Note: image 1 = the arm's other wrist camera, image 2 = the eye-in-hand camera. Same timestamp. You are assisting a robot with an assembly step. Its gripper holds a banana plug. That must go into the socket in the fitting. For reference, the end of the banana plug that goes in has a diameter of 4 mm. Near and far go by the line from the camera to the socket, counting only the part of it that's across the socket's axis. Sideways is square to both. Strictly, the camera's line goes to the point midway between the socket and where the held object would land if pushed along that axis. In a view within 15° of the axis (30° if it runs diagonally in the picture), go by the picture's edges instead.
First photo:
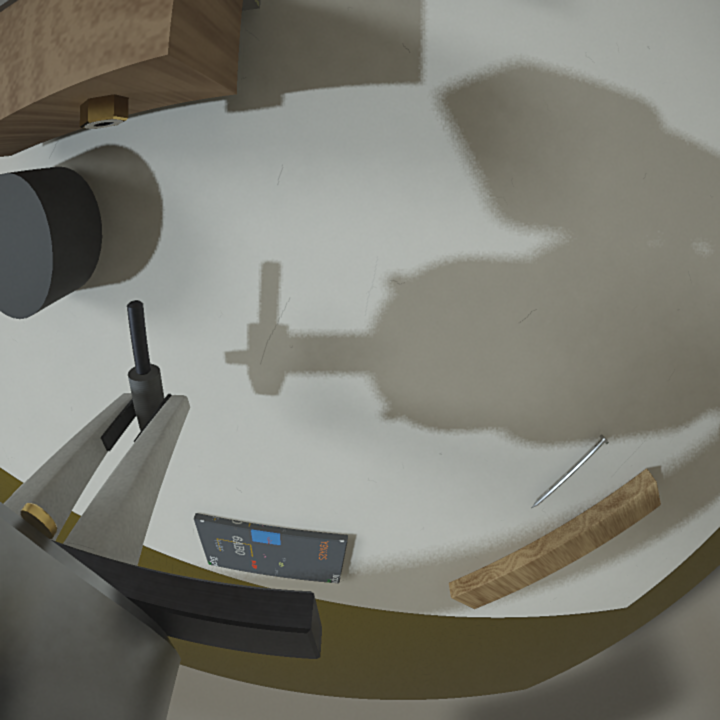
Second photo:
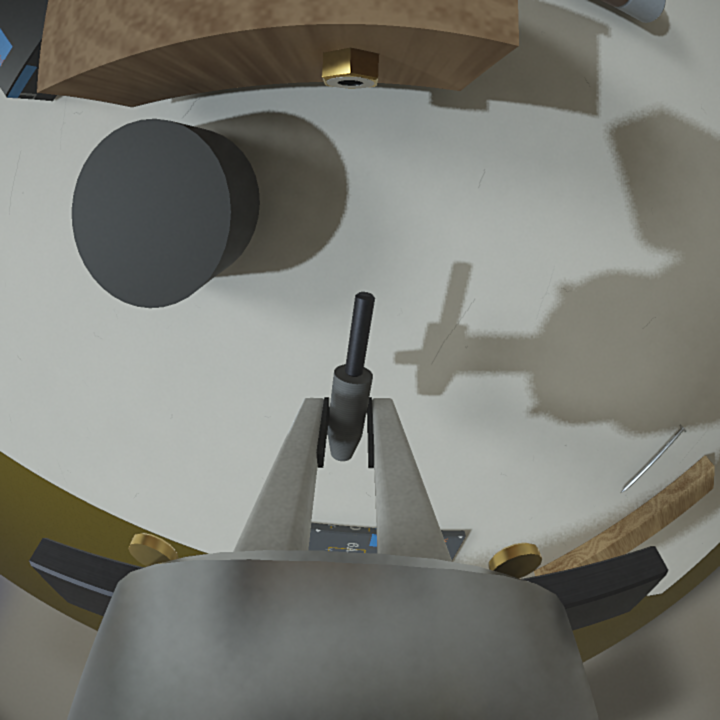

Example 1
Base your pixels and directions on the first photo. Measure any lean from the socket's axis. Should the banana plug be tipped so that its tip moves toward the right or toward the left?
Its tip should move toward the left.
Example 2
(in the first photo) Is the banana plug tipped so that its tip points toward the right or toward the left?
Its tip points toward the right.
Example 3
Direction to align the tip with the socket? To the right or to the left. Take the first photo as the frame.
Left
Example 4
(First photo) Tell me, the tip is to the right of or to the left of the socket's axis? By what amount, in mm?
Right, 3 mm
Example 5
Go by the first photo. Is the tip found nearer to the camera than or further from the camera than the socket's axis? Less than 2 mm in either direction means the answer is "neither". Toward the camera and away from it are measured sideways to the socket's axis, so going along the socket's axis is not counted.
Nearer
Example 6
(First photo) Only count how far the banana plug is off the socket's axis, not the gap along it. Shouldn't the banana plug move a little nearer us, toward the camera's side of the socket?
No
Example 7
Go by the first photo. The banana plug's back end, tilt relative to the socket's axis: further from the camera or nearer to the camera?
Further
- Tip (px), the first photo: (134, 302)
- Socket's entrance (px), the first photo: (103, 124)
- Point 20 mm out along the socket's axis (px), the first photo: (107, 214)
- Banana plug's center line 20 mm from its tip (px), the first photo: (145, 379)
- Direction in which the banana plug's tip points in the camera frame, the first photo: [0.14, -0.88, -0.46]
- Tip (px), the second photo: (365, 293)
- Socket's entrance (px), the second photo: (350, 82)
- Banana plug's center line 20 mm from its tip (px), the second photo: (352, 381)
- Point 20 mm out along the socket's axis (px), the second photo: (346, 187)
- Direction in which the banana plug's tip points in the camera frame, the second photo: [0.14, -0.88, -0.46]
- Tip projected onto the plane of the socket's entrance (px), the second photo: (373, 83)
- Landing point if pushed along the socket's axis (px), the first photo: (118, 119)
